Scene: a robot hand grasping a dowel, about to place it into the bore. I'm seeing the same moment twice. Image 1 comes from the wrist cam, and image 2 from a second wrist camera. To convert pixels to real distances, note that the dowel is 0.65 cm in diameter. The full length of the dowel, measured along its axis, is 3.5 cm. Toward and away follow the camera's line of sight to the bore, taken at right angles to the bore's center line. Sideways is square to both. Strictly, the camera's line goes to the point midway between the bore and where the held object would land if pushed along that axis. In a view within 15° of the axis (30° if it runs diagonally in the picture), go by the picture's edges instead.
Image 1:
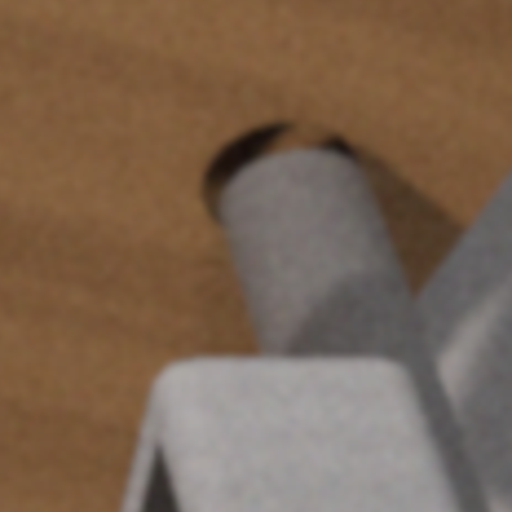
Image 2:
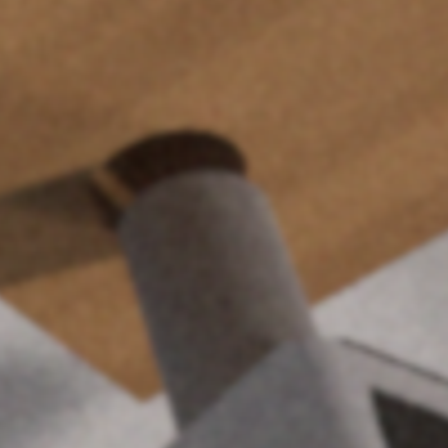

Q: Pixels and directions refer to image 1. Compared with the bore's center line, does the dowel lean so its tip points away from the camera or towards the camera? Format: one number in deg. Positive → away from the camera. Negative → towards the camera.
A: -4
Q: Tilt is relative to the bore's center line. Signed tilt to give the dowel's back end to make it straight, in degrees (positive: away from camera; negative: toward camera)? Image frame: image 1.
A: -4°
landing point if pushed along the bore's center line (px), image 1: [281, 168]
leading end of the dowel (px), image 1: [291, 193]
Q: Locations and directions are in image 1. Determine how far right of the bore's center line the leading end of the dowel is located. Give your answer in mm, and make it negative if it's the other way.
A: 0
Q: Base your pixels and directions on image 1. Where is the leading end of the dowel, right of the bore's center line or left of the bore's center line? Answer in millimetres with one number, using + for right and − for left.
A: 0
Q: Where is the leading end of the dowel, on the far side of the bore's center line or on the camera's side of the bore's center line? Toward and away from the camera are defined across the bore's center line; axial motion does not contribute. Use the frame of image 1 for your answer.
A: camera's side
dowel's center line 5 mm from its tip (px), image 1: [320, 281]
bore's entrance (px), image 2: [166, 185]
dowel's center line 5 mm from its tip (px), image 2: [221, 305]
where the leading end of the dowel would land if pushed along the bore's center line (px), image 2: [179, 189]
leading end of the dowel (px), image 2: [191, 217]
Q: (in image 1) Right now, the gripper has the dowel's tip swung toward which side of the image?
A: Right
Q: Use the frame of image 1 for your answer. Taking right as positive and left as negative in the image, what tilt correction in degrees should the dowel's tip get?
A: -2°
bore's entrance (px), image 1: [279, 180]
